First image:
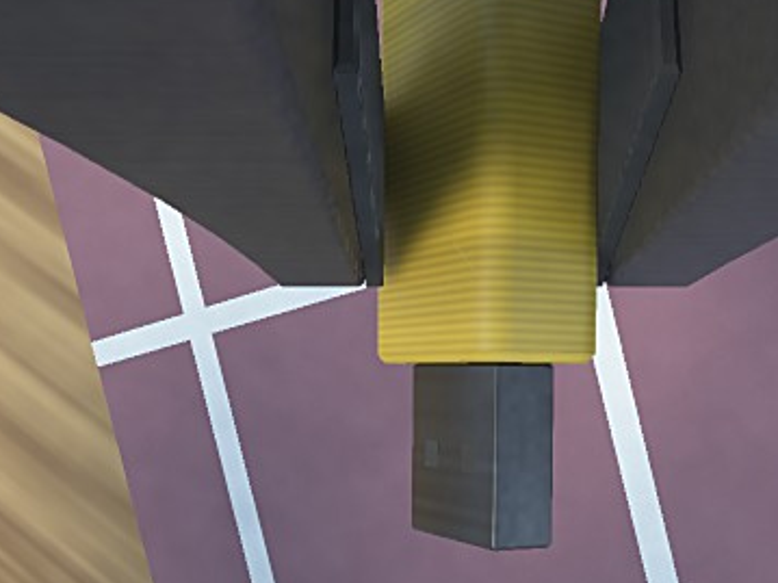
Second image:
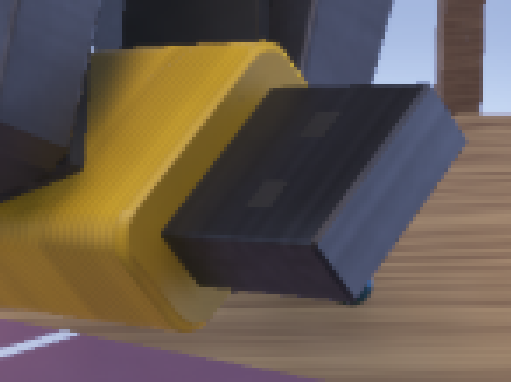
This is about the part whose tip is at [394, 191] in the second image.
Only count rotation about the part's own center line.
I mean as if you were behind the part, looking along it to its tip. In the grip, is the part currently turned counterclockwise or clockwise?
Counterclockwise

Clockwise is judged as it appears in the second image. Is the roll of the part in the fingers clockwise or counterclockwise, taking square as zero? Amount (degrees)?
27° clockwise

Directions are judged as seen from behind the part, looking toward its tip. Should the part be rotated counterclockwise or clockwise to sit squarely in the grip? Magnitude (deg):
27° clockwise

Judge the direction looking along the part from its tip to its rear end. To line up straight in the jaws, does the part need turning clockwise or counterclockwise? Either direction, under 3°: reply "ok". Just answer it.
Counterclockwise
